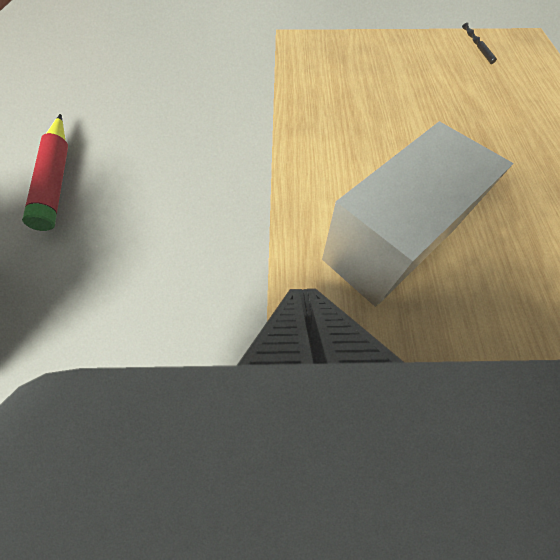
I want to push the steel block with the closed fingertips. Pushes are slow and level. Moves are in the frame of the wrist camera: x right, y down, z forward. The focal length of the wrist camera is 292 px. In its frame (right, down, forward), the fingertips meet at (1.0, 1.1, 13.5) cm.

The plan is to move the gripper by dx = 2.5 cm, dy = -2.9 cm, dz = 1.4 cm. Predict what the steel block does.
It slides, and turns clockwise by about 10° (seen from above).

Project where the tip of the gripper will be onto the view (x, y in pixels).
(350, 244)

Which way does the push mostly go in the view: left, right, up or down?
up
